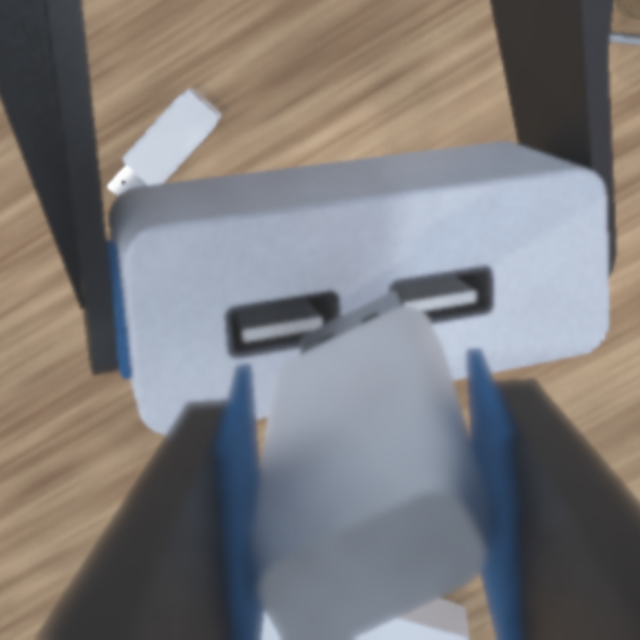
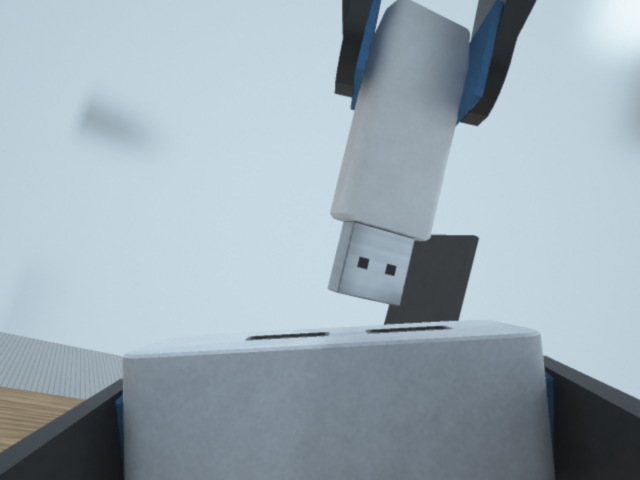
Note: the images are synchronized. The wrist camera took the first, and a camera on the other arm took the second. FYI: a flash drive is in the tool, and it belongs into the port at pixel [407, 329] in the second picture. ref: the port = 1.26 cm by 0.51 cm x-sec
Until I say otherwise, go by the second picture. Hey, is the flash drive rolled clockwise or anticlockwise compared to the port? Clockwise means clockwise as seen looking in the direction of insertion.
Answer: anticlockwise
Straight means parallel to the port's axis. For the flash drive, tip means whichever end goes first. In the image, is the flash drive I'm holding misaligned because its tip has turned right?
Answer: No
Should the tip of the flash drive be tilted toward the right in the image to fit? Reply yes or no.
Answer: yes
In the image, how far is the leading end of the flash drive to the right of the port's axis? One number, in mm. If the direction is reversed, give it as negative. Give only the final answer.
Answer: -7.1
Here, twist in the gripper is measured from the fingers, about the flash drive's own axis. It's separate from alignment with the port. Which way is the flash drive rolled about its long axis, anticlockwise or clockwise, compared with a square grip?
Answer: anticlockwise
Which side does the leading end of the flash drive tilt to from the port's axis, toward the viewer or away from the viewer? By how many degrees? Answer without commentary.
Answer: 0°
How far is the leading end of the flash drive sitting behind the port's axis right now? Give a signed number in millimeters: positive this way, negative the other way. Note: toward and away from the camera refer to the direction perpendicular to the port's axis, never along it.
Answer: -1.0
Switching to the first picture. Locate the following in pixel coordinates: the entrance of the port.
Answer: (284, 324)
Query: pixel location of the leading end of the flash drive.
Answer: (356, 329)
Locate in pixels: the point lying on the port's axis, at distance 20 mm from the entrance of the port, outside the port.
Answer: (333, 390)
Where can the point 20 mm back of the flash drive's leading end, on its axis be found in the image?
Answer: (361, 399)
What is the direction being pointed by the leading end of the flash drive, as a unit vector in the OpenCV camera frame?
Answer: [-0.02, -0.12, 0.99]
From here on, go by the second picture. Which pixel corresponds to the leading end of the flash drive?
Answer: (363, 298)
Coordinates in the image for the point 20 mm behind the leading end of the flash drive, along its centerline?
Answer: (389, 184)
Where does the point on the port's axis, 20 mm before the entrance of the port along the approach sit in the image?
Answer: (399, 212)
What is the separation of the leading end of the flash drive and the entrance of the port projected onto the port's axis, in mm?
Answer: 5.7
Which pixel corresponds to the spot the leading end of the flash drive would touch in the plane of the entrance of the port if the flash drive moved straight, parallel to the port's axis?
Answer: (365, 331)
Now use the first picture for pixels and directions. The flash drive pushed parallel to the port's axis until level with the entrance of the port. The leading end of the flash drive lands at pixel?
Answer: (341, 313)
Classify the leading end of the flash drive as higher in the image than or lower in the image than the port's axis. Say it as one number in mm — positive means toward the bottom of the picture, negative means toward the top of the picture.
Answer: -0.6
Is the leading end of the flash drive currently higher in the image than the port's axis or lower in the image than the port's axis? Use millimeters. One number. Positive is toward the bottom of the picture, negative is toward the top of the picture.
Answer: -0.6
